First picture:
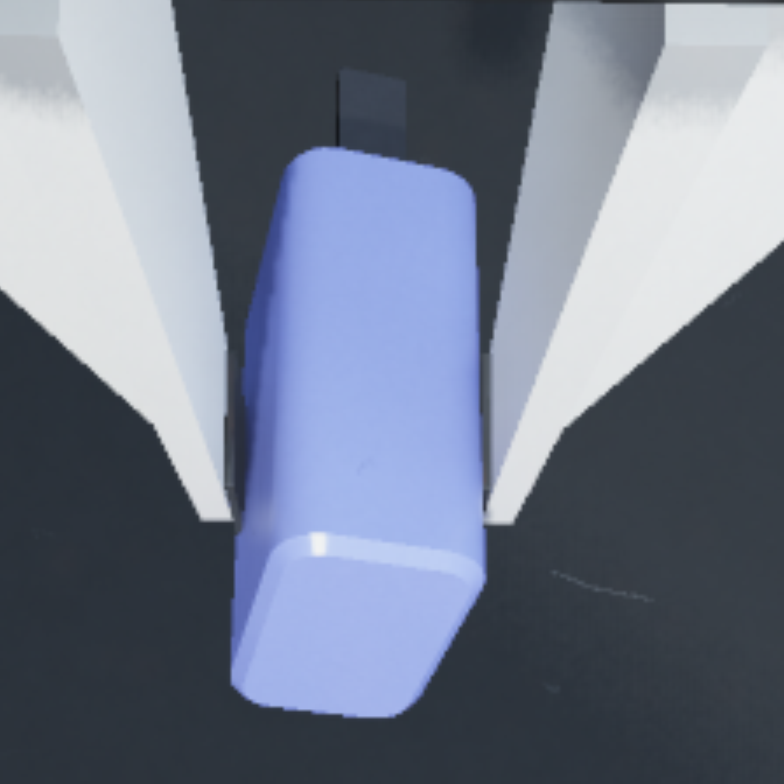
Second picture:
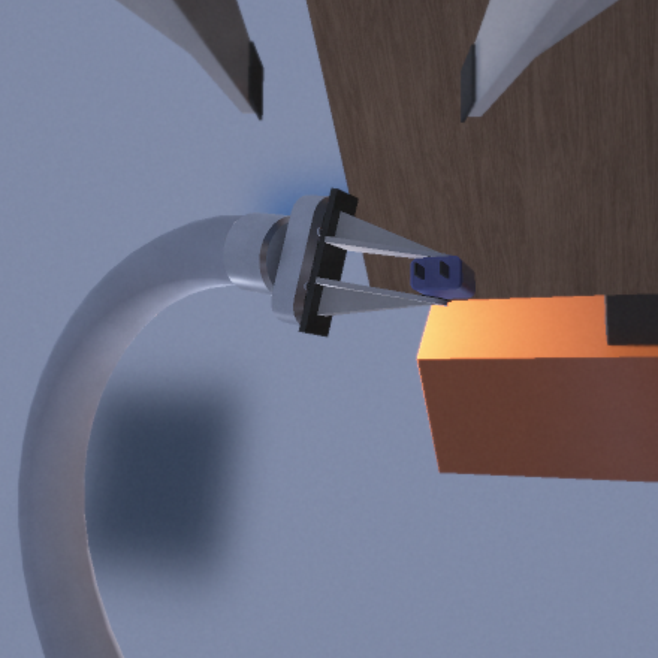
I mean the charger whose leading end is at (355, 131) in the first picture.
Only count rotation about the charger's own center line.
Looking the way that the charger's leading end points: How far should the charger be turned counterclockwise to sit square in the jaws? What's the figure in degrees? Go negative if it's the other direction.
+13

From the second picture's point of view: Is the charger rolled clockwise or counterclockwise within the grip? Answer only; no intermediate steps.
counterclockwise

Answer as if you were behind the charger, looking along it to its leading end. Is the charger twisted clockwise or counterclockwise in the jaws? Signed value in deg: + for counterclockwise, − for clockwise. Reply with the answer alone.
-13
